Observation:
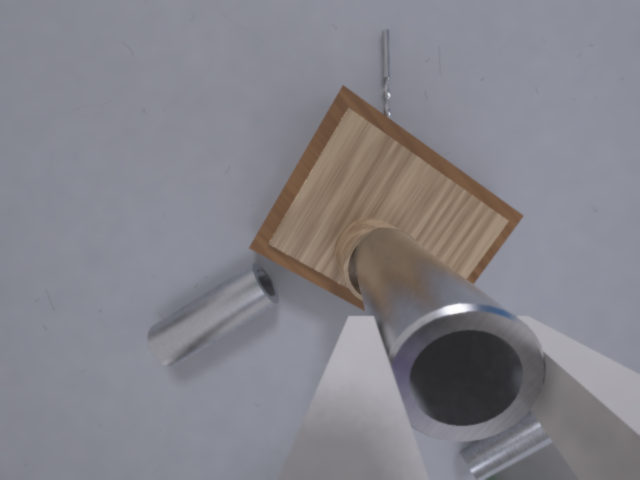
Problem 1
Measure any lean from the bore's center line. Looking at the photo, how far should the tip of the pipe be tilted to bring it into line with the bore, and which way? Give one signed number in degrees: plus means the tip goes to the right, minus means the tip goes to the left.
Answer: -8°
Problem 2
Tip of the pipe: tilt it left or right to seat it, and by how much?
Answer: Left by 8°
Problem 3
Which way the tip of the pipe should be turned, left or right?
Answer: It should be turned to the left.
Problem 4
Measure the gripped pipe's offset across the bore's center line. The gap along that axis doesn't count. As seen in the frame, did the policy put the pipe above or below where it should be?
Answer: Above
